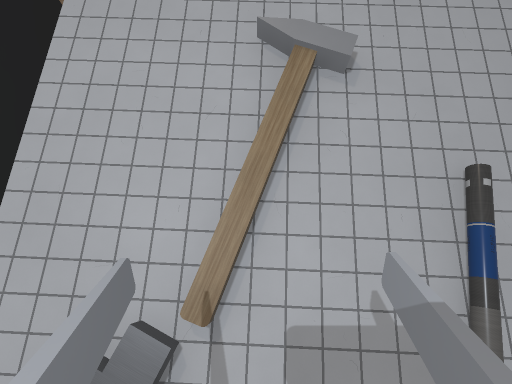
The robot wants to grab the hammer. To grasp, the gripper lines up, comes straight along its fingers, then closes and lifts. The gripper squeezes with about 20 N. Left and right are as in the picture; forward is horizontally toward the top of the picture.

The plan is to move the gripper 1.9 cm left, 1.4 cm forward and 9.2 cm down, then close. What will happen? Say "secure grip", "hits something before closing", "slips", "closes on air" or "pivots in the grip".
pivots in the grip

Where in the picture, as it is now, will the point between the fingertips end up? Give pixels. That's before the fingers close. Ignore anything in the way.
(230, 253)

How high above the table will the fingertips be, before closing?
1.2 cm

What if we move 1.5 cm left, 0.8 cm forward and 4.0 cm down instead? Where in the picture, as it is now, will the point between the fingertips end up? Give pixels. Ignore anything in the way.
(229, 256)

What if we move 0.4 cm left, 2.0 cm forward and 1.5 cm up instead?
(245, 208)
